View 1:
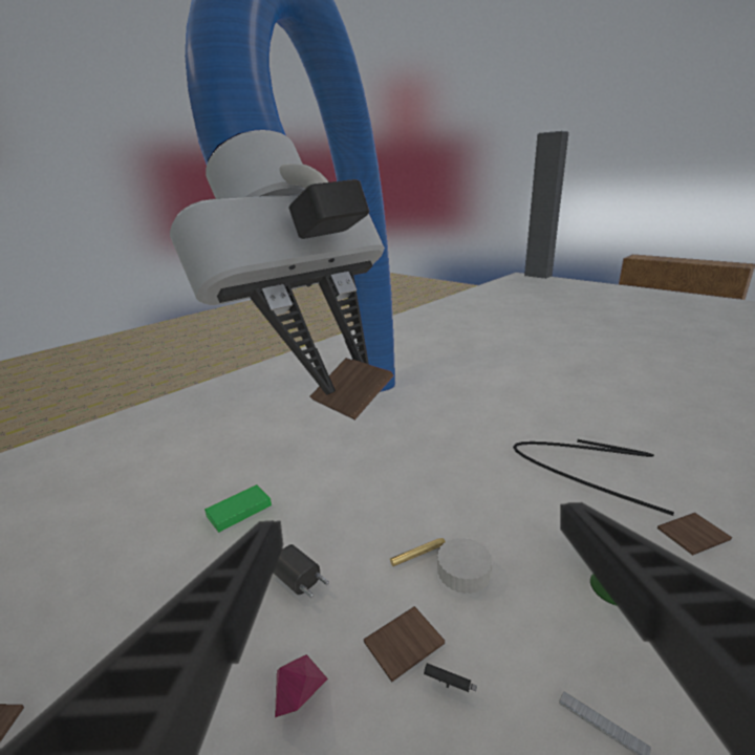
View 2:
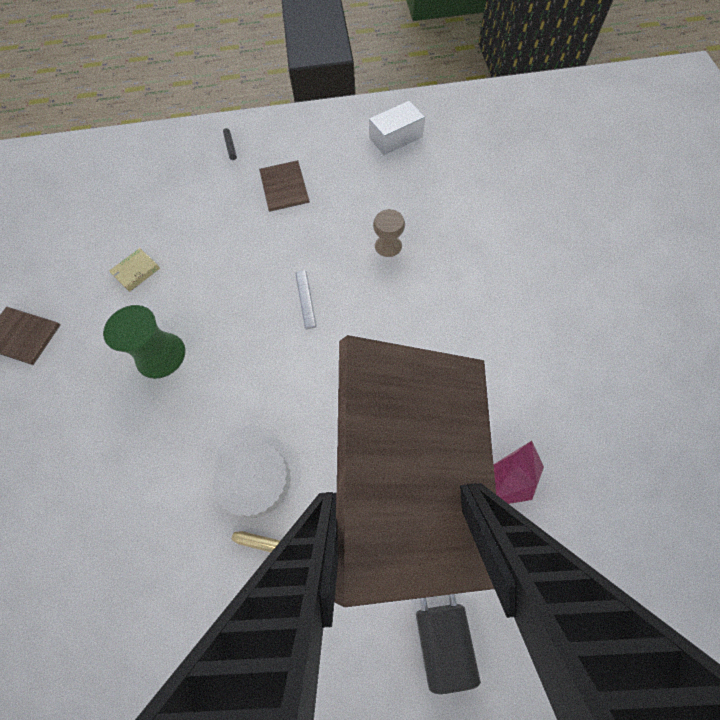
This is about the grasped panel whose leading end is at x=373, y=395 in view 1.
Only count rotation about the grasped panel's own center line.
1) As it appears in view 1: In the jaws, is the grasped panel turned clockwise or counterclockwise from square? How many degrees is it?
Counterclockwise, 29.8 degrees
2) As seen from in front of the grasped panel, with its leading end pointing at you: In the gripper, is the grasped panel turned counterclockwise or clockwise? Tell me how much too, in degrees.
Counterclockwise, 29.8 degrees
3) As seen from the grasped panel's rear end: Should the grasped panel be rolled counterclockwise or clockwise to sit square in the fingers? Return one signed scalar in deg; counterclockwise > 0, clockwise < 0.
29.8
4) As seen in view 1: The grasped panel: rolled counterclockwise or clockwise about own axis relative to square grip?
Counterclockwise
